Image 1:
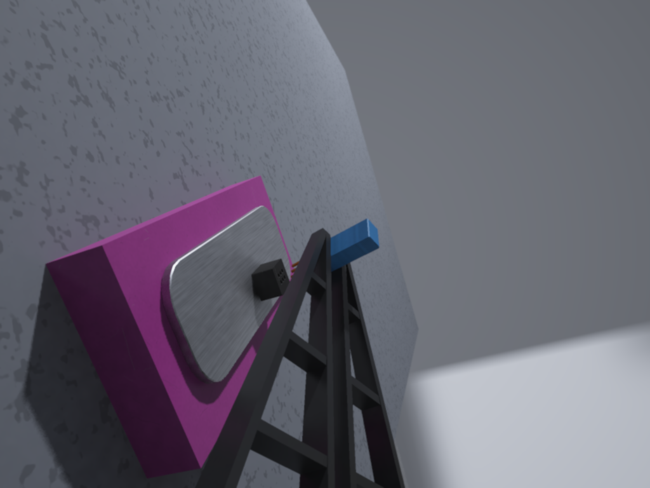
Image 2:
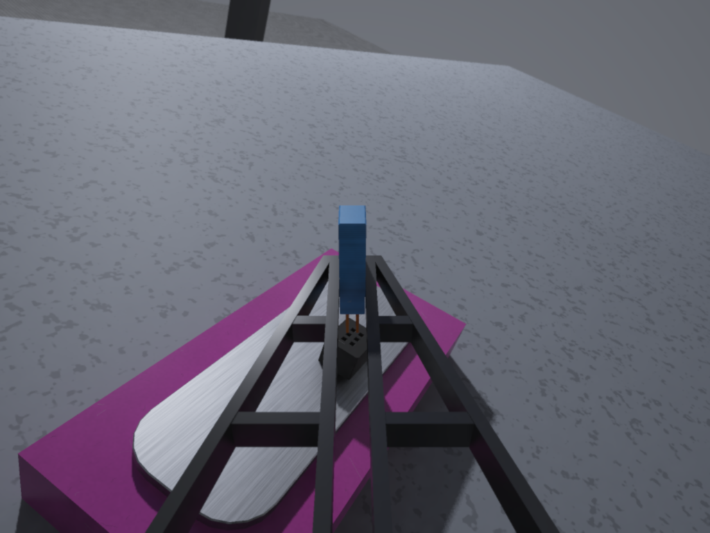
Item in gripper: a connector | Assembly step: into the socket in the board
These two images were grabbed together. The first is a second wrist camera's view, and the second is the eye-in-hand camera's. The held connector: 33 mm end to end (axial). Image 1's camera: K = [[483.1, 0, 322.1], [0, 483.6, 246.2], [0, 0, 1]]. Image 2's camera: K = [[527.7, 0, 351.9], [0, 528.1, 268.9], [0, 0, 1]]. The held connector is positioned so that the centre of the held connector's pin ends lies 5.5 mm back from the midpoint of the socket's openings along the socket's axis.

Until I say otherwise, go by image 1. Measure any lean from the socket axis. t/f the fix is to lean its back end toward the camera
false

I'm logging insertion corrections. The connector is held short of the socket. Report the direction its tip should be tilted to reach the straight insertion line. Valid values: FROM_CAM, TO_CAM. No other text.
TO_CAM

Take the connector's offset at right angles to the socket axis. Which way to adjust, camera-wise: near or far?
Far.

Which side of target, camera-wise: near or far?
Near.

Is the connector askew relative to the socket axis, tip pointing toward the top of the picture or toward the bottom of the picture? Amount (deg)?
down, 10 deg

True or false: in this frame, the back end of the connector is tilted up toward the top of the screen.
True

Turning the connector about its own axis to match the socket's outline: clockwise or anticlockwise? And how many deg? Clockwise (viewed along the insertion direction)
clockwise, 30 deg

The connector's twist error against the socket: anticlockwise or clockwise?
The twist error is anticlockwise.

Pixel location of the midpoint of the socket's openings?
(281, 276)

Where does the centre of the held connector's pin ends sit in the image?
(294, 273)

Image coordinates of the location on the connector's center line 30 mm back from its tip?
(366, 236)

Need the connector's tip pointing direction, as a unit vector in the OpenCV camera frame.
[-0.80, 0.42, 0.43]

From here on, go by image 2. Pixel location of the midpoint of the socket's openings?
(352, 336)

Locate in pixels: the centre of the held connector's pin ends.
(352, 325)

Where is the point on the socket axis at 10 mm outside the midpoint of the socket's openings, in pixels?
(363, 308)

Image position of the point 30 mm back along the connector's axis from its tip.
(352, 224)

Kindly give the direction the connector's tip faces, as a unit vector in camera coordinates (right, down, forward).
[0.00, 0.81, 0.58]

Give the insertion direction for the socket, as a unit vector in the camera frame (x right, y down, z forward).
[-0.28, 0.80, 0.52]

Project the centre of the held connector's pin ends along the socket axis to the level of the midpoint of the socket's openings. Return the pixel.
(346, 340)

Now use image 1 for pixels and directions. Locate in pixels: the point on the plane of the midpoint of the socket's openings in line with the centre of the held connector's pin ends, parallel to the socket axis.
(279, 277)

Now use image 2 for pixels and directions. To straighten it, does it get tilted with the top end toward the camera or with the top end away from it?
Top away
